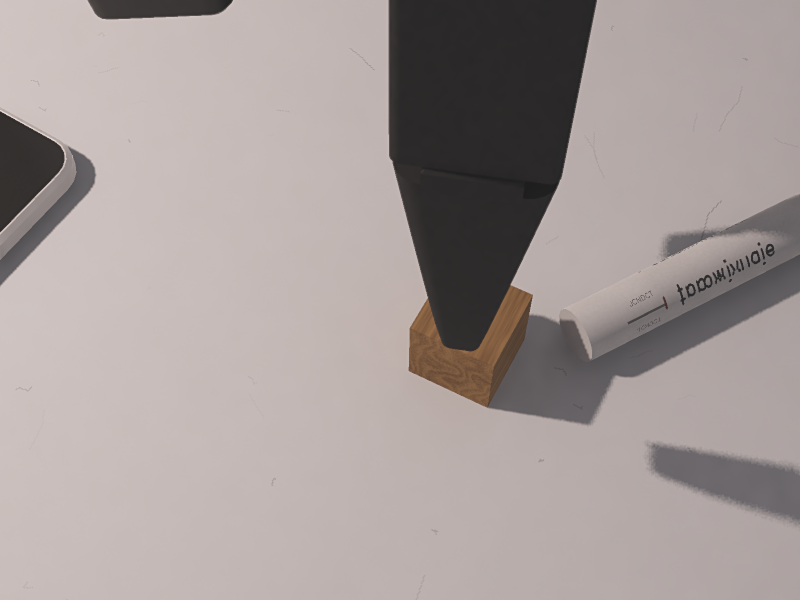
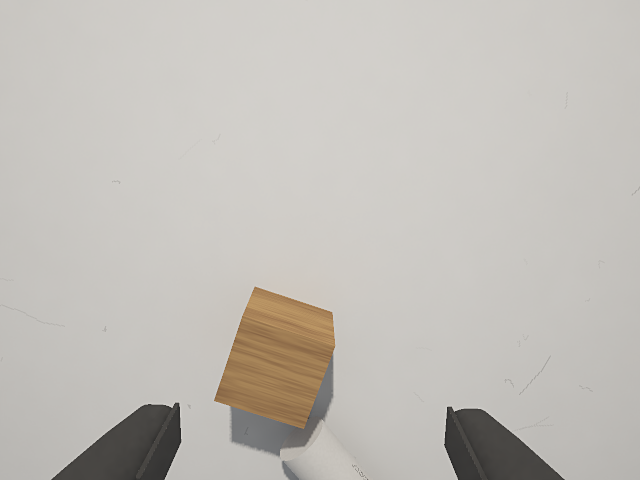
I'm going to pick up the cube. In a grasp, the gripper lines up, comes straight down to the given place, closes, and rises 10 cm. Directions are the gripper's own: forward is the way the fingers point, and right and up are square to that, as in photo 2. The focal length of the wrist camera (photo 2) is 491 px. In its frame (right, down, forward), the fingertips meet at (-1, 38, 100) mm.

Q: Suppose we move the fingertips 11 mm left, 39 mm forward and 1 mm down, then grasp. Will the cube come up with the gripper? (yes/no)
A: yes
